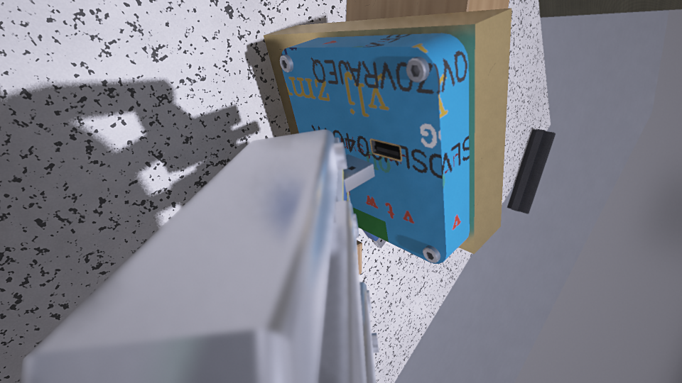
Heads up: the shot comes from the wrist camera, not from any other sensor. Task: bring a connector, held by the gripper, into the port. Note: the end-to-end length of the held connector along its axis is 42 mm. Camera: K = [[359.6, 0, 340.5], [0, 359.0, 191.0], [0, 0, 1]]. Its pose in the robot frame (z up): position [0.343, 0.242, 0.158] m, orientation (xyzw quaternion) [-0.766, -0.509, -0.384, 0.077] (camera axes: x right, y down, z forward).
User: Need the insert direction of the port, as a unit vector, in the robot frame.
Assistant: [0.00, 1.00, 0.00]

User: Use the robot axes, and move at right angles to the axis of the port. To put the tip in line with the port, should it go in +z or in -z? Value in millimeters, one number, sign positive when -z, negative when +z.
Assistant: -0.1

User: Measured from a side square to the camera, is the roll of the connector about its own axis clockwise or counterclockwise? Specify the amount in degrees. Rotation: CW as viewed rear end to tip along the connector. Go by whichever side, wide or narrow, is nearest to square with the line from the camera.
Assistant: Clockwise, 34 degrees

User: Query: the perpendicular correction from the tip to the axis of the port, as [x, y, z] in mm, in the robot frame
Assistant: [0.0, 0.0, 0.1]
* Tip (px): (361, 164)
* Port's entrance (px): (385, 149)
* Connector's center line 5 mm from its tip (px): (349, 171)
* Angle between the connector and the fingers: 51 degrees
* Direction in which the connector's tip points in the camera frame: [0.76, -0.44, 0.47]
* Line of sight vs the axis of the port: 50 degrees
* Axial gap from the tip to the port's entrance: 11.4 mm
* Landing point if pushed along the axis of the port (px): (385, 149)
